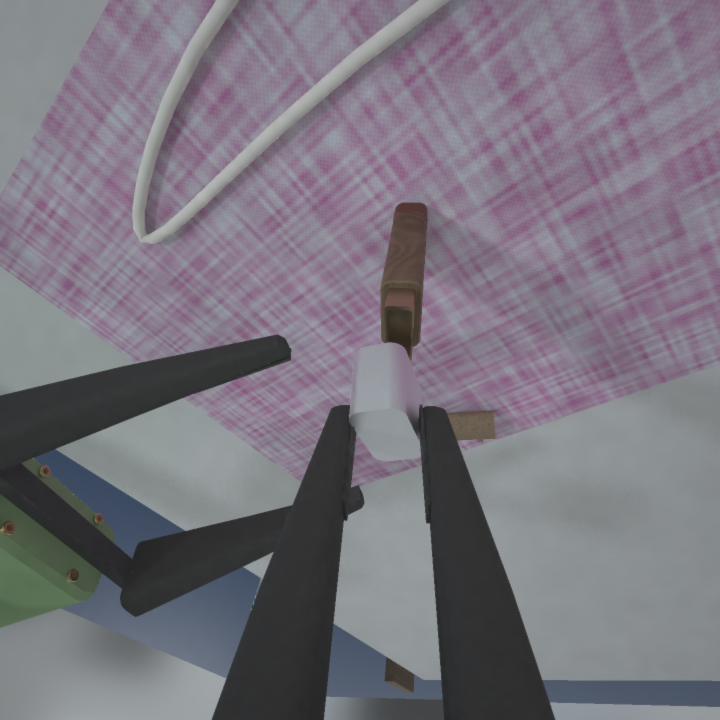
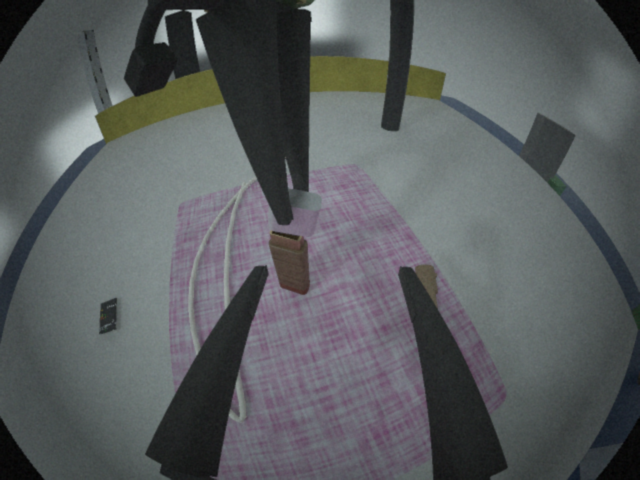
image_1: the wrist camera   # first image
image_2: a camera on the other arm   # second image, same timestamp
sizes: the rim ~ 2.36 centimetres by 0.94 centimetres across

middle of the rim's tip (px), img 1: (398, 335)
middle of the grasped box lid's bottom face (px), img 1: (389, 373)
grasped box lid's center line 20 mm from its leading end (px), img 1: (388, 428)
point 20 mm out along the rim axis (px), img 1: (394, 376)
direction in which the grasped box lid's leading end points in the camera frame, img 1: [0.05, -0.78, 0.63]
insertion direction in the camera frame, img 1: [0.13, -0.65, 0.74]
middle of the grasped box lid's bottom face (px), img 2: (291, 225)
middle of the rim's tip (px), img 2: (286, 232)
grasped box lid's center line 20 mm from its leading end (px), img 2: (295, 202)
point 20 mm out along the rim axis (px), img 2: (283, 212)
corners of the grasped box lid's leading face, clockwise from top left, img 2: (271, 212), (315, 220), (313, 238), (266, 230)
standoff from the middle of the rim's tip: 12.2 mm
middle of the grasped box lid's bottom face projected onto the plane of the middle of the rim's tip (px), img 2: (293, 237)
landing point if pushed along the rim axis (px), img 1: (392, 349)

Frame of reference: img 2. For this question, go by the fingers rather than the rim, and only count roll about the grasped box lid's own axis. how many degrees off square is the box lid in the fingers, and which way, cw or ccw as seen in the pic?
15° ccw

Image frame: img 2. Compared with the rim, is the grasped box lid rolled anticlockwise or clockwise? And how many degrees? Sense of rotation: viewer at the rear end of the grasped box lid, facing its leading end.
anticlockwise, 15 degrees

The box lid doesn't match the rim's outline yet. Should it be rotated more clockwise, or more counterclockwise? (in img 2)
It should be rotated more clockwise.

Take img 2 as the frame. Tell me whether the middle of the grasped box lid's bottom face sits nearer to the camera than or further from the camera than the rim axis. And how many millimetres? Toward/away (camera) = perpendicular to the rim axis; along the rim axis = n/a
nearer, 4.9 mm

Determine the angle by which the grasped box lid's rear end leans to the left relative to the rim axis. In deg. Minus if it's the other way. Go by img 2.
-11

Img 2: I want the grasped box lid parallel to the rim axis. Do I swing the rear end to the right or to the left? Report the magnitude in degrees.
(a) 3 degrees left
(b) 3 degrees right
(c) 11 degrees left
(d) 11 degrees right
c
